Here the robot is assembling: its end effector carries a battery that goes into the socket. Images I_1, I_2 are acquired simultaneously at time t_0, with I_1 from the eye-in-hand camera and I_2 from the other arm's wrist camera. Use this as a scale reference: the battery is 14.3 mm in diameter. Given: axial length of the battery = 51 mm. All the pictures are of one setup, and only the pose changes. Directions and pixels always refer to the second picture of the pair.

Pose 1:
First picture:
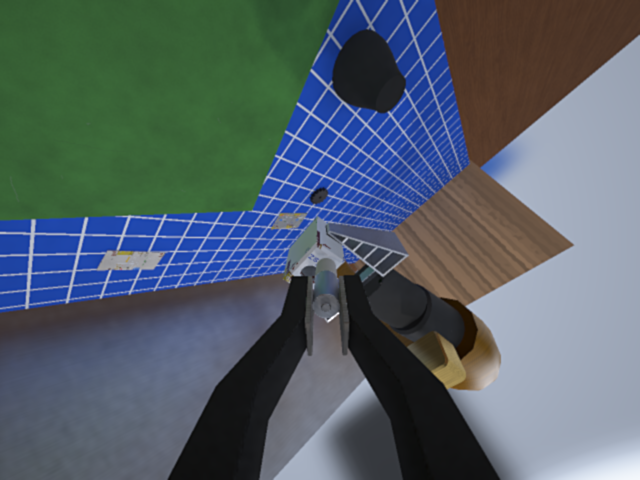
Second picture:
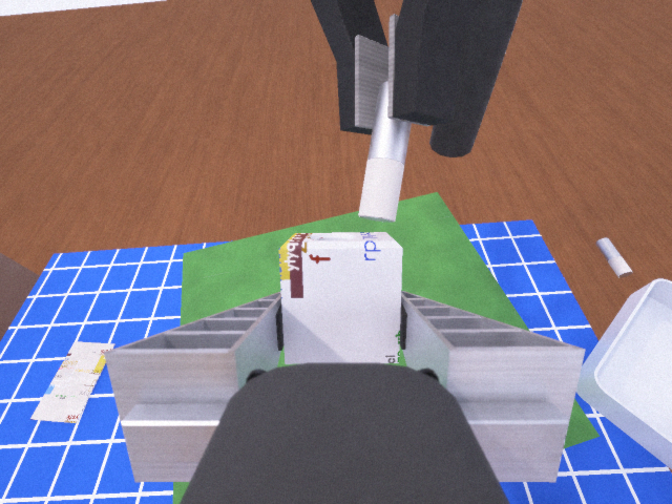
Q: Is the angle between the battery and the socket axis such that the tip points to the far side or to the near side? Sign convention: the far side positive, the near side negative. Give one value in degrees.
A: -10
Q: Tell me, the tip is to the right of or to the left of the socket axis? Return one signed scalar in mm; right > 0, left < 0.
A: 17.3
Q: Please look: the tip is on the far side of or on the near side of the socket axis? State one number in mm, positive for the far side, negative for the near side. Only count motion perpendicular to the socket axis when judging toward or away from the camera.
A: -0.6
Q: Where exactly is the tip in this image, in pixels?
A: [376, 219]
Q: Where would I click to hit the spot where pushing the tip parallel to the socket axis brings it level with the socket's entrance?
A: [376, 236]
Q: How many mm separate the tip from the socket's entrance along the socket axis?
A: 6.8 mm

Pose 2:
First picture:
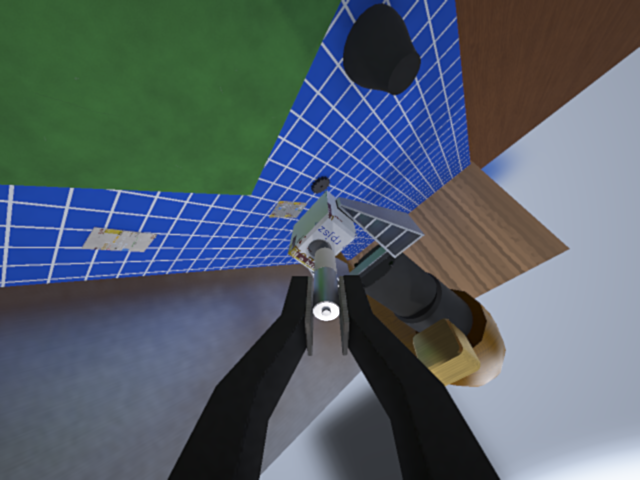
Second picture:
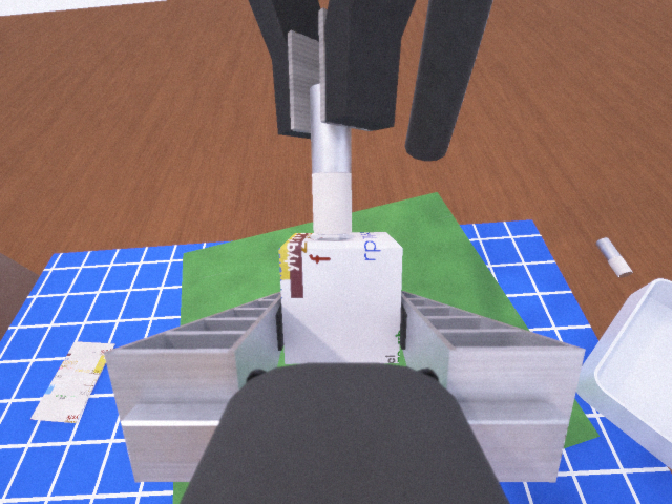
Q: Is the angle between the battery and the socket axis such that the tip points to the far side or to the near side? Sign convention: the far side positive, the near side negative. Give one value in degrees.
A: 0
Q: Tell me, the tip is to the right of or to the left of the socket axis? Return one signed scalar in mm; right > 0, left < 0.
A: 0.3
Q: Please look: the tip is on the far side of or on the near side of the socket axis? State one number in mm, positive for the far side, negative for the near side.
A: -5.5
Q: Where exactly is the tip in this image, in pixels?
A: [332, 232]
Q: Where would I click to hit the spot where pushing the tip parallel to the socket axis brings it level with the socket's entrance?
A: [332, 239]
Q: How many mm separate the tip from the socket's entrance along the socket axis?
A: 2.4 mm

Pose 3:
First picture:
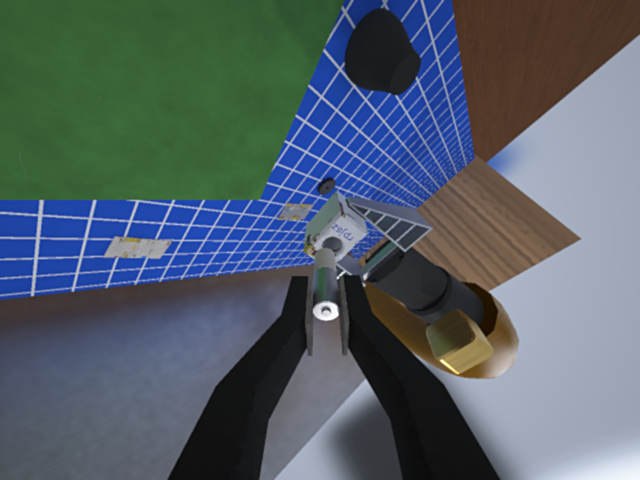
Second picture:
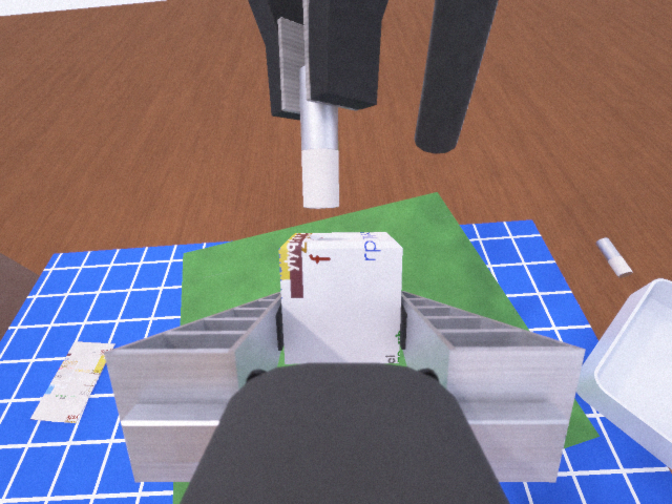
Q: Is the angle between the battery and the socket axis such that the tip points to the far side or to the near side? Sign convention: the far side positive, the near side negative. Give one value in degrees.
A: 0
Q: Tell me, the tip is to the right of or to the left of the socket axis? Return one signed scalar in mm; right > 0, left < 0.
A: -4.1
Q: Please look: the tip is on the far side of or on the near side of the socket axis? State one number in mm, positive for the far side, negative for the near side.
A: 4.3
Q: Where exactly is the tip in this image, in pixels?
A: [321, 207]
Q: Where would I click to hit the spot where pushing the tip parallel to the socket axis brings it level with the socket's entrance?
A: [322, 235]
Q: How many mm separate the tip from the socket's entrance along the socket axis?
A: 11.4 mm

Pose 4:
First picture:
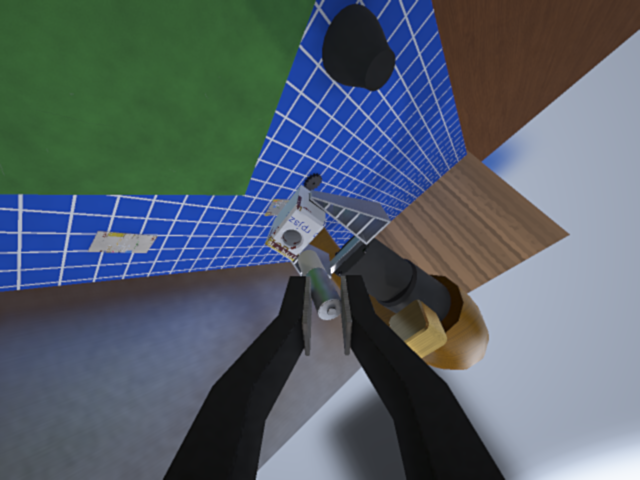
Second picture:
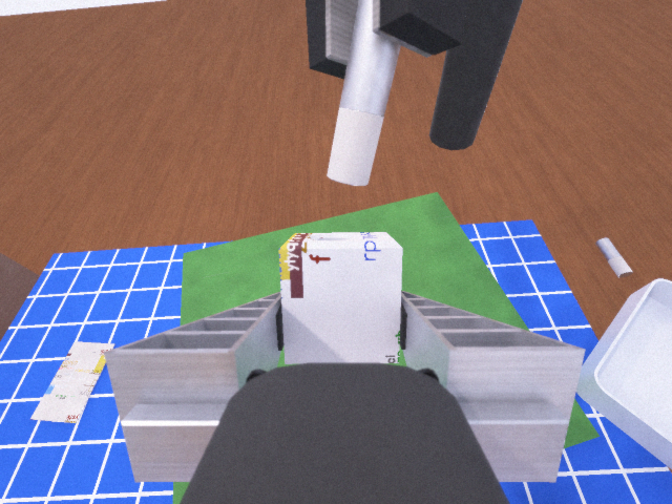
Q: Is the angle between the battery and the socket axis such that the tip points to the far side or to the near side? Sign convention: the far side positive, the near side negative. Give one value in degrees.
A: 12
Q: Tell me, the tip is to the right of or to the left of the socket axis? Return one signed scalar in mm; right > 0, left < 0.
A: 5.8
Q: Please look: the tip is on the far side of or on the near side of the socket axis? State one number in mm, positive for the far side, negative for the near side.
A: -12.2
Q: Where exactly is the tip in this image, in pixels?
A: [347, 180]
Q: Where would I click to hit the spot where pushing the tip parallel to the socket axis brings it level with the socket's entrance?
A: [347, 241]
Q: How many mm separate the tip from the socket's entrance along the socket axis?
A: 21.2 mm

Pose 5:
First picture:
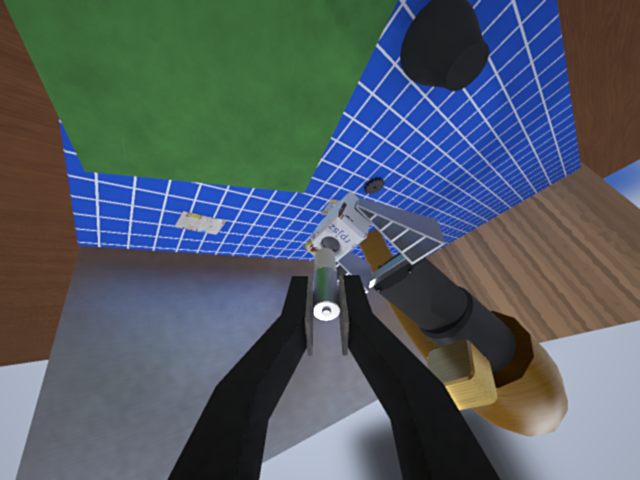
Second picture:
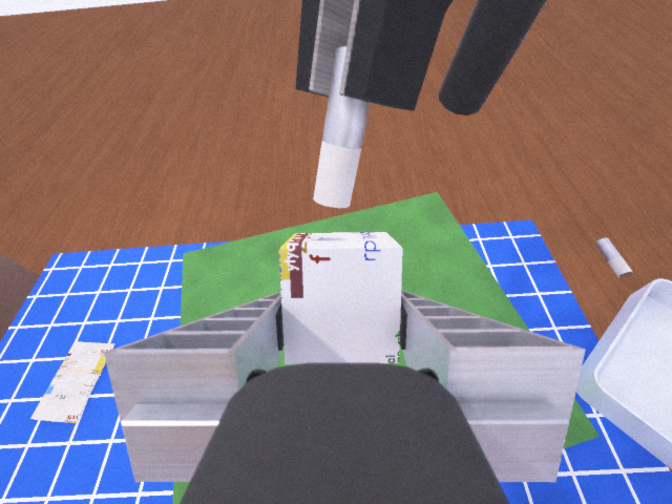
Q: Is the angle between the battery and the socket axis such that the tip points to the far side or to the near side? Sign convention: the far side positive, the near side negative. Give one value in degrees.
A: 13
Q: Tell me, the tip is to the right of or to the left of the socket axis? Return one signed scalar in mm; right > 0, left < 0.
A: 0.0
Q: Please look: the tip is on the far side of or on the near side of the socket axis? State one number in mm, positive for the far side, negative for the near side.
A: 0.0
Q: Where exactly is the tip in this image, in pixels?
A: [331, 202]
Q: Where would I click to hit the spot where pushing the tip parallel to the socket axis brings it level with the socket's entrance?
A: [332, 236]
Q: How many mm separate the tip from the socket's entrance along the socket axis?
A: 13.4 mm

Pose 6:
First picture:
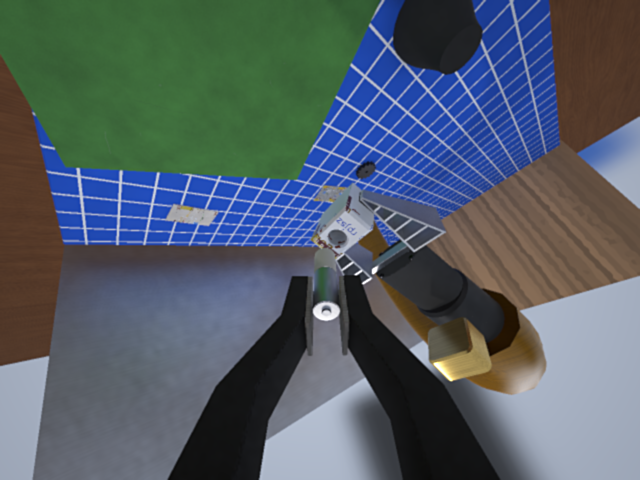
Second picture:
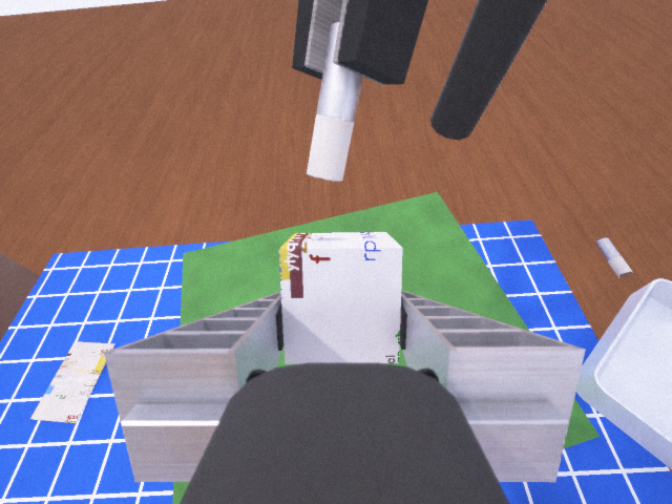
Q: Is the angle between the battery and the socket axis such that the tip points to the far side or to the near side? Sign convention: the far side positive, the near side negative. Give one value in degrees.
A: 8
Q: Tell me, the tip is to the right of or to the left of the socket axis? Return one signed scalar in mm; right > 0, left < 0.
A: -2.6
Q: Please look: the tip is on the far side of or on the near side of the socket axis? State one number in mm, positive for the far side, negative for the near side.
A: 4.0
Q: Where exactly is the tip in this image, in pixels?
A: [324, 177]
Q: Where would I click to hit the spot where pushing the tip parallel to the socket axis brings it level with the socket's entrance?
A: [325, 235]
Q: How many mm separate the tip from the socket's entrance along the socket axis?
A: 23.0 mm
